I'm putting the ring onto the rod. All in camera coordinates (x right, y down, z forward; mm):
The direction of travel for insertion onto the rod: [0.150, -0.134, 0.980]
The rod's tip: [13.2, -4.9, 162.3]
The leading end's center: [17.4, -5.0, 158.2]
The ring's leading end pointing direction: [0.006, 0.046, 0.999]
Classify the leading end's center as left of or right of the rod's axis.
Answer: Right

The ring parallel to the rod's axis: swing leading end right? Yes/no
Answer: Yes

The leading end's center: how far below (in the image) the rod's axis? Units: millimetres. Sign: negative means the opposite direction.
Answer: -1

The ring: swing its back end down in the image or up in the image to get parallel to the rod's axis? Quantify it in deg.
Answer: Down, 10°
